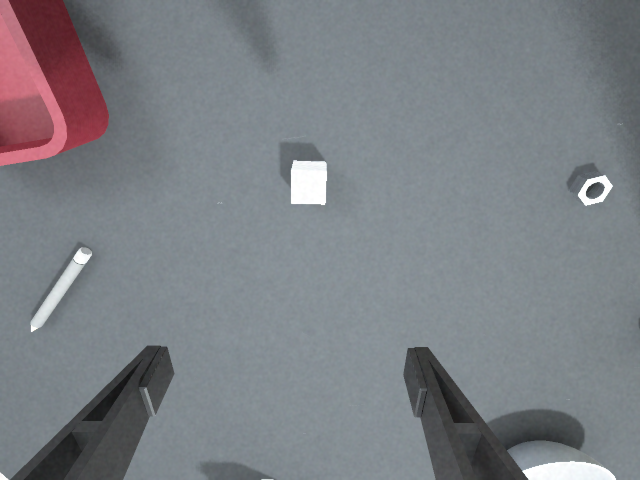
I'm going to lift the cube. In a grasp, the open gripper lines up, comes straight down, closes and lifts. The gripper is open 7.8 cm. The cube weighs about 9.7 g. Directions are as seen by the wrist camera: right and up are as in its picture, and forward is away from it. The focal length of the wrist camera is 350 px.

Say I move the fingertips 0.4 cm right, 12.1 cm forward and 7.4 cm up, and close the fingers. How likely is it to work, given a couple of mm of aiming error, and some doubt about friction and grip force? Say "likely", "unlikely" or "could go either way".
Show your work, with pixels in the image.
Open fingertips: (252, 189) and (367, 190)
Their height above the table: 0.9 cm
Way in: clear.
The fingers overlap it by 1.3 cm from their tips.
Width at the pads: 2.1 cm
Once gripped, the pads press on it head-on.
Weight: about 9.7 g
Center of mass: (309, 182), 0.8 cm horizontally from the middle of where it's gripped
The pads can hold that.
Answer: likely

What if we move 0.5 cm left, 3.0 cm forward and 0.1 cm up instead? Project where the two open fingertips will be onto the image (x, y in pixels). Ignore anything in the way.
(190, 331) and (375, 332)

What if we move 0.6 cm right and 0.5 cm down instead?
(190, 375) and (423, 376)

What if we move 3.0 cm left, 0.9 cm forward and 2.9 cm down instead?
(99, 431) and (315, 432)
